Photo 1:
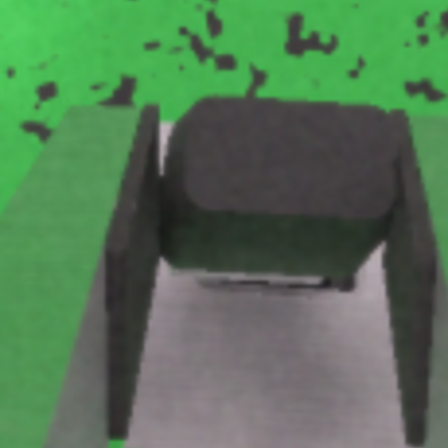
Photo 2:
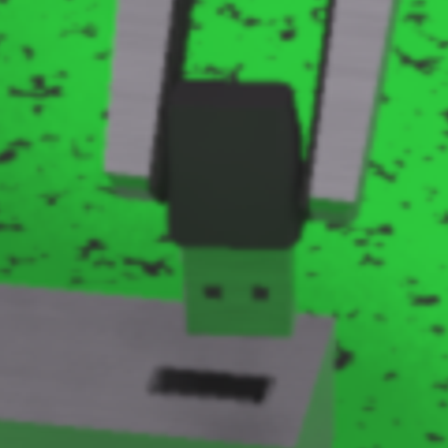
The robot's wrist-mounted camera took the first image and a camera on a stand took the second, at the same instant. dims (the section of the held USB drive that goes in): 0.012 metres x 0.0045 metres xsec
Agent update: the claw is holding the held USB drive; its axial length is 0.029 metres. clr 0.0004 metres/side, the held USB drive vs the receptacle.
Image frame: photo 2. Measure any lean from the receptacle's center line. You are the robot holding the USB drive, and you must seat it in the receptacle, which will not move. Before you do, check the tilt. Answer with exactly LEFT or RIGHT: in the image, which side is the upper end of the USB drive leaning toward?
LEFT
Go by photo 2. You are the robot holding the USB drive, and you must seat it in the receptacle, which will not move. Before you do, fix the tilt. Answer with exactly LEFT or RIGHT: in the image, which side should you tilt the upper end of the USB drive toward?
RIGHT
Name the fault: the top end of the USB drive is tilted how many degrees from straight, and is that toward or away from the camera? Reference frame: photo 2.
5 degrees away from the camera
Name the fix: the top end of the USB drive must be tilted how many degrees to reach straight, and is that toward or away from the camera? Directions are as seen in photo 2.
5 degrees toward the camera
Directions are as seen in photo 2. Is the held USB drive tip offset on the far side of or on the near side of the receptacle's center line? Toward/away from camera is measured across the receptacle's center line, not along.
Far side
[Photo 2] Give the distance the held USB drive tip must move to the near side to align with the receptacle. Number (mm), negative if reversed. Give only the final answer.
+1.3
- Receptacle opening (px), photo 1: [281, 256]
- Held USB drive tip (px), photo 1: [246, 252]
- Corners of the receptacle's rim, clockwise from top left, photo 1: [206, 219], [359, 231], [356, 292], [201, 280]
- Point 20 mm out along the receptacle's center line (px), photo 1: [298, 178]
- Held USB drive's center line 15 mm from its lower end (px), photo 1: [266, 208]
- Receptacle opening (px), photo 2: [211, 385]
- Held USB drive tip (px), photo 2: [241, 328]
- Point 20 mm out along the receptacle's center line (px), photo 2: [211, 234]
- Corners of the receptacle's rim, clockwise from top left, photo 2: [160, 367], [271, 378], [263, 403], [150, 392]
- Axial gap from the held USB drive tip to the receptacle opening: 6.8 mm
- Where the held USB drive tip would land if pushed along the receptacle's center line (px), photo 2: [240, 378]
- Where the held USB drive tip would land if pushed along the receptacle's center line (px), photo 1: [242, 275]
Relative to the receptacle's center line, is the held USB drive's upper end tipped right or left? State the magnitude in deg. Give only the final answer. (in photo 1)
4° right
